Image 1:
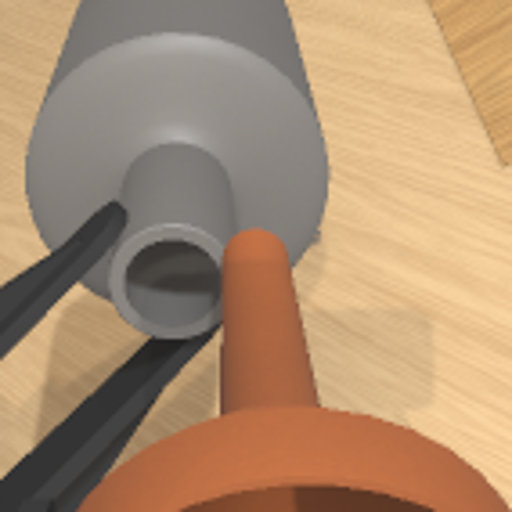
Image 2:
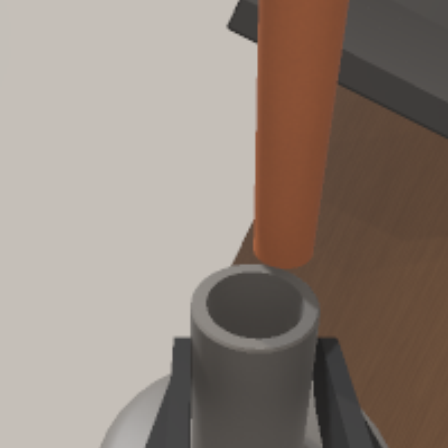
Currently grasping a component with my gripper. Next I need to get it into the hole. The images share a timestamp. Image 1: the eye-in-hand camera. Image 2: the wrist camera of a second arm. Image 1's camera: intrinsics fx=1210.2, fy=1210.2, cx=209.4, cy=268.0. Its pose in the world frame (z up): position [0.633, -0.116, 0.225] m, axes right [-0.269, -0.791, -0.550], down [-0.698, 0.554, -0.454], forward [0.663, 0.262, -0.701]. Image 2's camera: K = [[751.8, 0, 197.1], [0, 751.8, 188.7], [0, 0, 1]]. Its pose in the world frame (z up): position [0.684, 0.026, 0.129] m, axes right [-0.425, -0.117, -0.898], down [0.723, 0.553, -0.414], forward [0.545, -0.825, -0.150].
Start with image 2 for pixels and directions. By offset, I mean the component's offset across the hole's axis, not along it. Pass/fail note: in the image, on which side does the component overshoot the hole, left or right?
Right
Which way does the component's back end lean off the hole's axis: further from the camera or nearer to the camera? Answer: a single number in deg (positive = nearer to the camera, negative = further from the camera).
0
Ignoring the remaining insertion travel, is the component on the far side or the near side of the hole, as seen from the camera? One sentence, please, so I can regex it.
It is on the far side.
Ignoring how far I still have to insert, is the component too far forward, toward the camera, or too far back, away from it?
It's too far back.
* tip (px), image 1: [255, 259]
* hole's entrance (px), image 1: [172, 284]
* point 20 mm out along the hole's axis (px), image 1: [170, 348]
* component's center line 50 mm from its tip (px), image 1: [273, 447]
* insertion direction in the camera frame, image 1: [-0.01, -0.44, 0.90]
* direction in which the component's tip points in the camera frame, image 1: [-0.01, -0.44, 0.90]
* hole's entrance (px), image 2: [255, 303]
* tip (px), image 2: [283, 249]
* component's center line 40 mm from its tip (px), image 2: [301, 21]
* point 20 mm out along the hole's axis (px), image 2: [261, 196]
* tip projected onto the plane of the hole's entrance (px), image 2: [282, 253]
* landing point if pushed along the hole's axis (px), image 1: [254, 256]
